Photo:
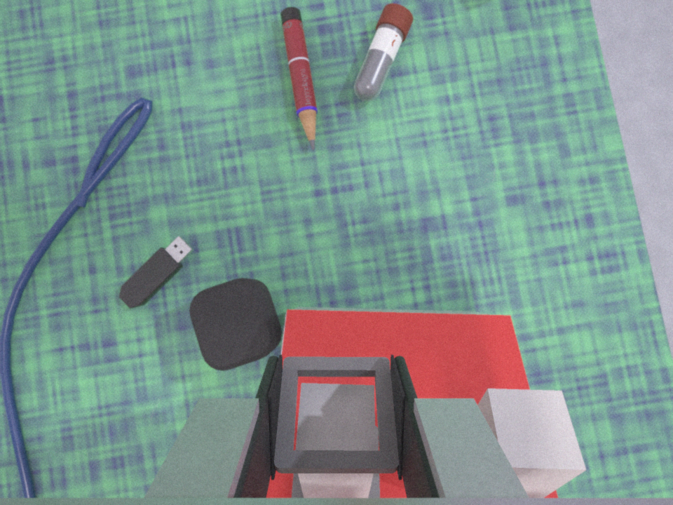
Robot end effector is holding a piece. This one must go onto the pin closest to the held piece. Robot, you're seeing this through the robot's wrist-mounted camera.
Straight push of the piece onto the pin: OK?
No. Swing the piece's back end 3° nearer to the camera, pivoting on its leading end. Then slide it straight on.

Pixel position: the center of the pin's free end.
(336, 420)

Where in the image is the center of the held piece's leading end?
(336, 414)

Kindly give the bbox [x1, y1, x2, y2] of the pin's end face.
[294, 383, 376, 462]

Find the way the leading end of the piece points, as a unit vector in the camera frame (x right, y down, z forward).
[-0.01, 0.69, 0.72]

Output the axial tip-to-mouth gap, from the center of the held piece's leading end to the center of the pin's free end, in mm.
5 mm

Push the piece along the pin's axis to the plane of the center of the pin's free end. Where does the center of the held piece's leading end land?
(336, 420)
